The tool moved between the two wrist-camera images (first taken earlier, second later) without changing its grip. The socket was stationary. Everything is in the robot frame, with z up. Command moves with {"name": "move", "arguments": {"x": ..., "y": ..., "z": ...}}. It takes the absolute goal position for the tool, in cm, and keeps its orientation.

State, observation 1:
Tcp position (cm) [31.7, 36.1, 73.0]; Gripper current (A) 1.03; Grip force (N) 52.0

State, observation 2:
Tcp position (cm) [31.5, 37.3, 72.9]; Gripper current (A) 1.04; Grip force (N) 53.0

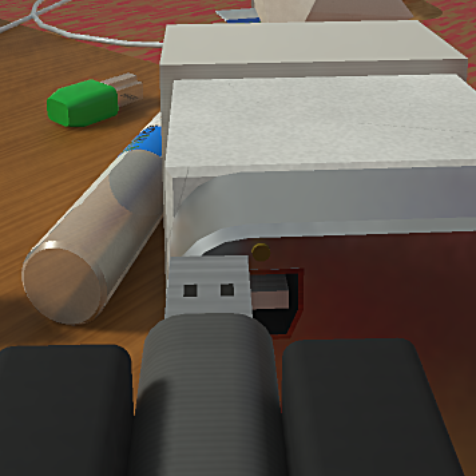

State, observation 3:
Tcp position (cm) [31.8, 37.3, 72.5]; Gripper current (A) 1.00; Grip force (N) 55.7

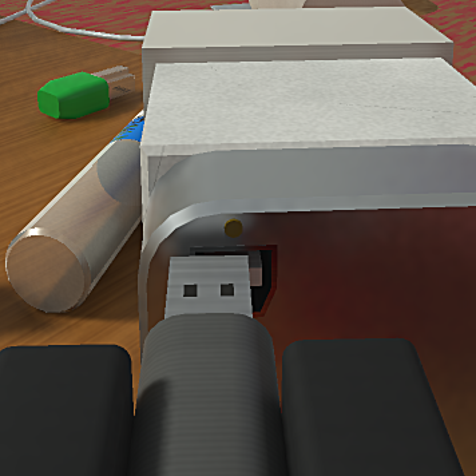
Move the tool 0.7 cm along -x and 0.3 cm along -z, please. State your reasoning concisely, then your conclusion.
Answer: Now at [31.8, 37.3, 72.5]
Move by [-0.7, 0.0, -0.3]
x: 31.8 - 0.7 = 31.1
y: 37.3 + 0.0 = 37.3
z: 72.5 - 0.3 = 72.2
Answer: {"name": "move", "arguments": {"x": 31.1, "y": 37.3, "z": 72.2}}
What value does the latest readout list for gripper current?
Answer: 1.00 A
